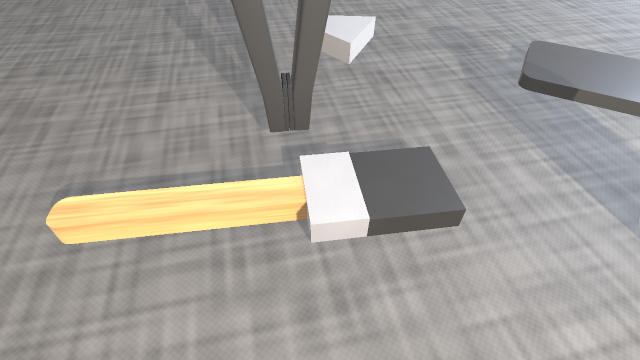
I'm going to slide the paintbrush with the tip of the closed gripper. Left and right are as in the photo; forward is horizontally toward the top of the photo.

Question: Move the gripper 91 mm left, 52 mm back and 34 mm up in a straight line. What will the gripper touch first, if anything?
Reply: Nothing
